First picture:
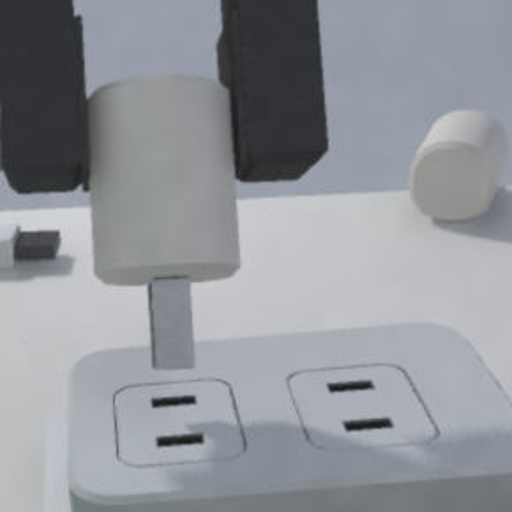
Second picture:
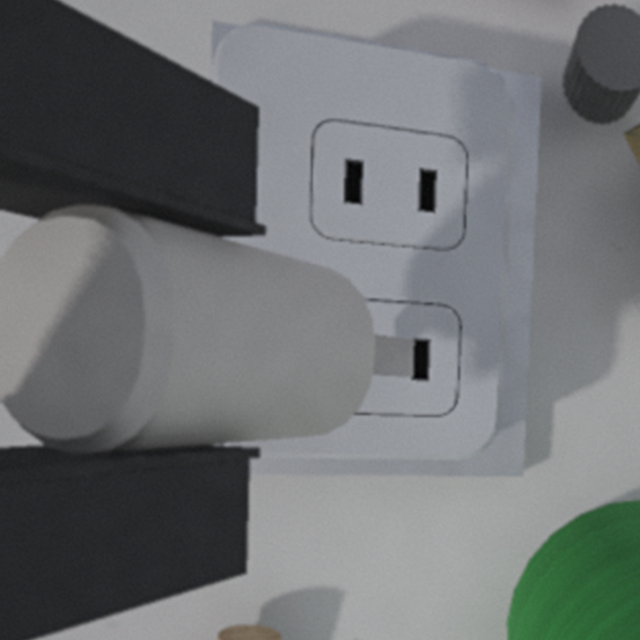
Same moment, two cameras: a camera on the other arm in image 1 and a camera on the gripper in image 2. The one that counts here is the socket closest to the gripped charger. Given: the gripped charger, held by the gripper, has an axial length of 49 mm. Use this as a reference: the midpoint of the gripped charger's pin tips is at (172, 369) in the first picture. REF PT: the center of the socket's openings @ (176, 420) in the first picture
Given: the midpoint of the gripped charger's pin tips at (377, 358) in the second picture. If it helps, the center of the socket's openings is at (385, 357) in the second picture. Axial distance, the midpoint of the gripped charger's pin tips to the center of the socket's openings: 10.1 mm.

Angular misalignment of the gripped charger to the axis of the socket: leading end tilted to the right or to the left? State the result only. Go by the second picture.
right
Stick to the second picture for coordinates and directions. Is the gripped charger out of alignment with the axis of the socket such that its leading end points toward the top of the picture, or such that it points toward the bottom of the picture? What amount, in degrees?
down, 4°
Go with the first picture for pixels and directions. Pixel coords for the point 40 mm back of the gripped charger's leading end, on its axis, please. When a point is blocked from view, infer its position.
(159, 139)
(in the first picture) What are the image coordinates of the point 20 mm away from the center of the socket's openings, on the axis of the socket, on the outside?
(169, 317)
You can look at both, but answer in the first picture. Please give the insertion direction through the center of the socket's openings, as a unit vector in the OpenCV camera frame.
[0.10, 0.92, 0.39]
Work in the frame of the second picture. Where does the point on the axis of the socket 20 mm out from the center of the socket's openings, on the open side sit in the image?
(369, 358)
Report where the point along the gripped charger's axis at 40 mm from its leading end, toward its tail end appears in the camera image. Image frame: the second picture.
(148, 336)
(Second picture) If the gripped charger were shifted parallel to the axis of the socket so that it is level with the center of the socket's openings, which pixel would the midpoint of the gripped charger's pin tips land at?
(385, 357)
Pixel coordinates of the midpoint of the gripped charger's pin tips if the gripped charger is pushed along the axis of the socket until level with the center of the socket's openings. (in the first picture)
(176, 420)
